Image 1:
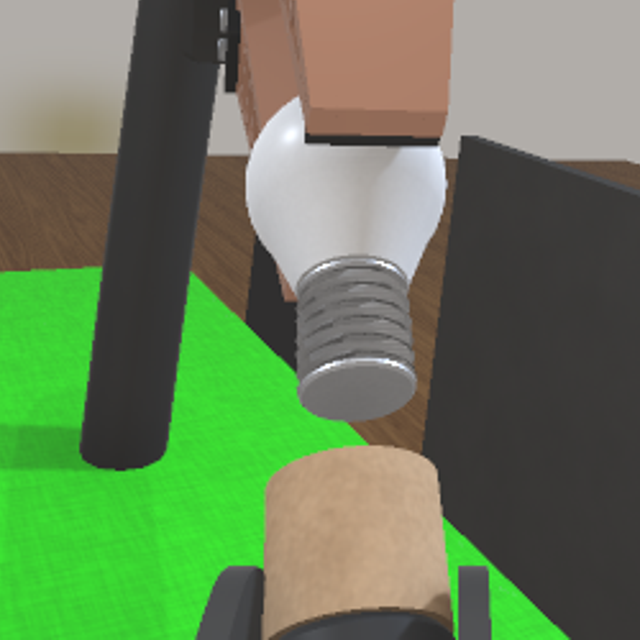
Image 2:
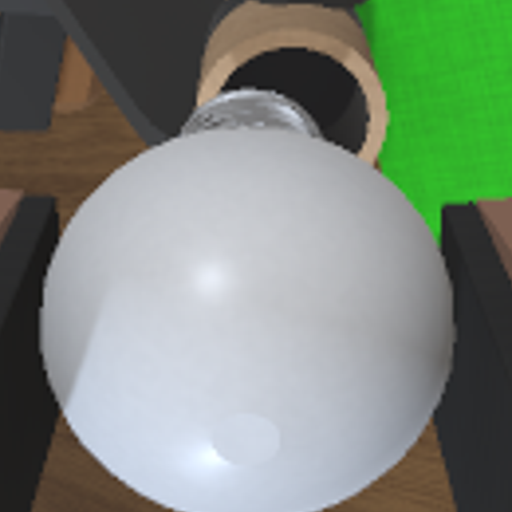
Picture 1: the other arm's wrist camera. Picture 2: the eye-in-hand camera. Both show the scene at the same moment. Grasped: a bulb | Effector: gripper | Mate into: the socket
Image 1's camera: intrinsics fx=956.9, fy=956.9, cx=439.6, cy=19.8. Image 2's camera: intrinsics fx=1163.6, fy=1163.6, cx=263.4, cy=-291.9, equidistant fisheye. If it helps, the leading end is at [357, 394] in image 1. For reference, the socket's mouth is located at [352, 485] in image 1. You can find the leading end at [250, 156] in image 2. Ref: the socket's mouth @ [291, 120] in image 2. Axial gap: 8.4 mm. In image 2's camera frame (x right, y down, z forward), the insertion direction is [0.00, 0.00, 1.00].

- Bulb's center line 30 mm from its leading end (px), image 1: [346, 186]
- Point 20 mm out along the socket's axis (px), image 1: [345, 322]
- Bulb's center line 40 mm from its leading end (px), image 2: [246, 401]
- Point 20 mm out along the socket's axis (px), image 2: [298, 204]
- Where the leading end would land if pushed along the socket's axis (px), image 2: [251, 124]
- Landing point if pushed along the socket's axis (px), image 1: [361, 469]
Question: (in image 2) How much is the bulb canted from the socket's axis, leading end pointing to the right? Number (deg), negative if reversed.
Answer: 0
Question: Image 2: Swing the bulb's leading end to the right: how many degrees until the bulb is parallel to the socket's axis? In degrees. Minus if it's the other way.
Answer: 0
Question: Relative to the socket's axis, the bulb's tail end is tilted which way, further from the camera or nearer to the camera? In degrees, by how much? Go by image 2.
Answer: 0°
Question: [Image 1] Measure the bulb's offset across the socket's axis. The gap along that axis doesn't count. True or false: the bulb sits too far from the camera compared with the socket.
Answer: False
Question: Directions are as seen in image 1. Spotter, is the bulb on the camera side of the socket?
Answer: Yes
